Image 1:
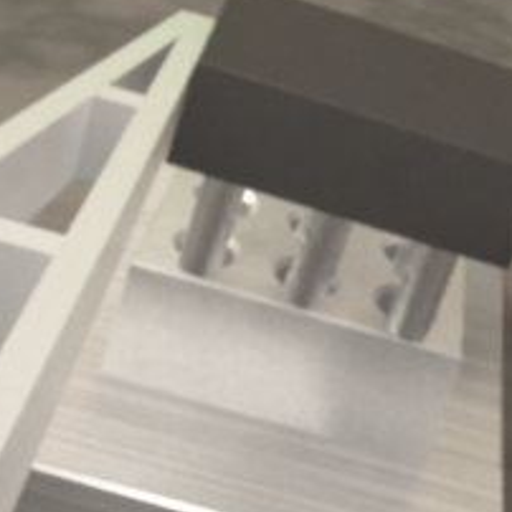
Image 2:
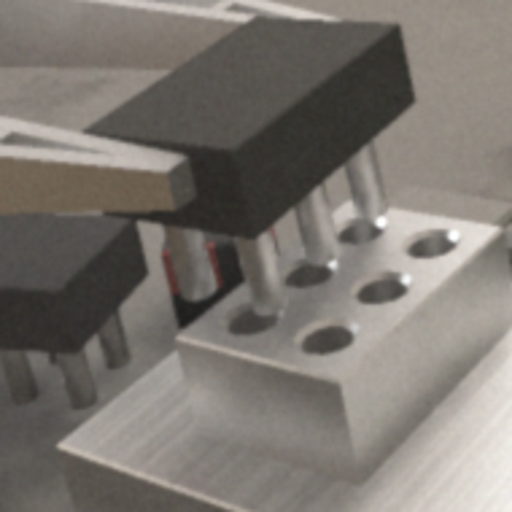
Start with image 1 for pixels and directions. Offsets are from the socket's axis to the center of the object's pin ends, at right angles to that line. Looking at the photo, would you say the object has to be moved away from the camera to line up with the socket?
Yes
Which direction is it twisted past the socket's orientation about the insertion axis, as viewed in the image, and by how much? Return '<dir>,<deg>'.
counterclockwise,2
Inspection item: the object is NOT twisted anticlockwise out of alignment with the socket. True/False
False
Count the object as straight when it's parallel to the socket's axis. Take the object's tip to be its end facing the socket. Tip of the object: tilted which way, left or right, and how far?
2° to the left
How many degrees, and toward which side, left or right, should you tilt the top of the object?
2 degrees, left
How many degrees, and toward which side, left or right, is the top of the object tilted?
2 degrees, right
